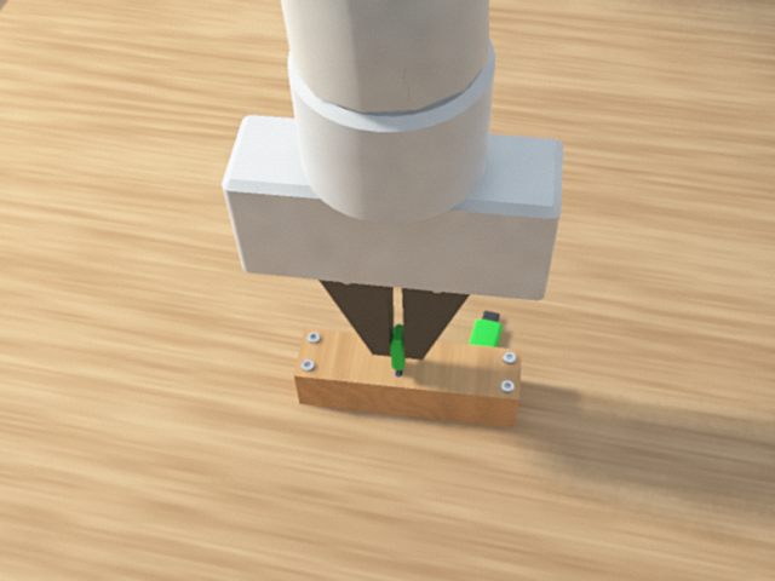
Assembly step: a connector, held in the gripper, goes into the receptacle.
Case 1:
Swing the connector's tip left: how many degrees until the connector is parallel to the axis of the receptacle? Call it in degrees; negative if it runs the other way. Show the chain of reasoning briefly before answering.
Tip at (399, 366)
20 mm back along its center line: (398, 341)
If it were straight, that would be at (398, 341)
The difference has a component of 0.1 px right
At about 2.31 px/mm, that's 0.1 / 2.31 = 0.0 mm
Its upper end leans asin(0.0 / 20) = 0° that way
Final answer: 0

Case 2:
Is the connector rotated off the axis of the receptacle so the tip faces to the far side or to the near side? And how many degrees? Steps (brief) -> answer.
Tip at (399, 366)
20 mm back along its center line: (398, 341)
If it were straight, that would be at (398, 341)
The difference has a component of 0.0 px to the near side
At about 1.94 px/mm, that's 0.0 / 1.94 = 0.0 mm
Its upper end leans asin(0.0 / 20) = 0° that way
Final answer: 0°

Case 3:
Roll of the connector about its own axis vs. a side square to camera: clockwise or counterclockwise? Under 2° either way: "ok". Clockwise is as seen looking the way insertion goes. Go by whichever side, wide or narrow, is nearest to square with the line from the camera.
clockwise

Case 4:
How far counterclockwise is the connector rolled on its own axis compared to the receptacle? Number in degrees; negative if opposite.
0

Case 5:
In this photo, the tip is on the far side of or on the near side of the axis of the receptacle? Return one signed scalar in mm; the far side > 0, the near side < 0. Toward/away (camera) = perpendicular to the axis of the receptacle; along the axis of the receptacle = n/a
0.2
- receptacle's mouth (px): (399, 368)
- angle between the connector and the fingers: 0°
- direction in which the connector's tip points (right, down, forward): [0.03, 0.59, 0.81]
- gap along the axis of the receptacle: 1.8 mm
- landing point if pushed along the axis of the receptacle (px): (399, 368)
